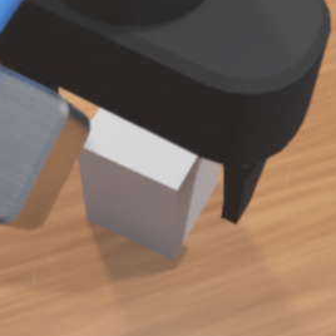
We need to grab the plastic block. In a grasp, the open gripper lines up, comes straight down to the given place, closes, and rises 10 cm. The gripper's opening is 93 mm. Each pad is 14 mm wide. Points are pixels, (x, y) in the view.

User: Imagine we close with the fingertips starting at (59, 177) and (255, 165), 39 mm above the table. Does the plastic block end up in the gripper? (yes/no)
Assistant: yes
